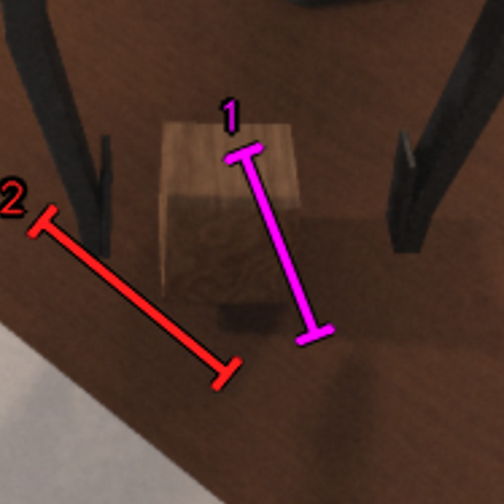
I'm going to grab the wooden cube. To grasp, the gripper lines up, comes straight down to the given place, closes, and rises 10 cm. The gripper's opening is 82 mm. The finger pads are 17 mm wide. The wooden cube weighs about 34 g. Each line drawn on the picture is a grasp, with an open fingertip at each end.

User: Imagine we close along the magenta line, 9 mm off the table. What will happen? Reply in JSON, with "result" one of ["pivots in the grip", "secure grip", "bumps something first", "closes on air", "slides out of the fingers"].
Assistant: {"result": "secure grip"}
